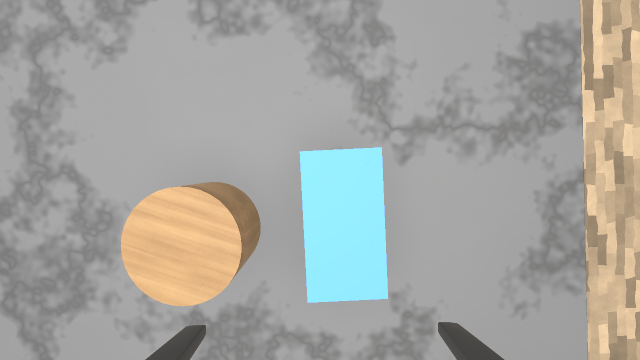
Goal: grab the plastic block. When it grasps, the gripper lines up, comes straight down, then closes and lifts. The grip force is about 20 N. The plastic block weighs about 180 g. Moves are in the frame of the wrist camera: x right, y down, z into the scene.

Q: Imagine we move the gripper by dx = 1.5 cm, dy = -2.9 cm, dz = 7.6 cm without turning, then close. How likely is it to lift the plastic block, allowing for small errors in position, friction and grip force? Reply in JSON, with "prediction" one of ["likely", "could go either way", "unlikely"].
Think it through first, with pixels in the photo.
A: Open fingertips: (276, 221) and (415, 219)
Their height above the table: 5.1 cm
Way in: clear.
Between the pads: nothing. They close 1.2 cm short of it.
Answer: {"prediction": "unlikely"}
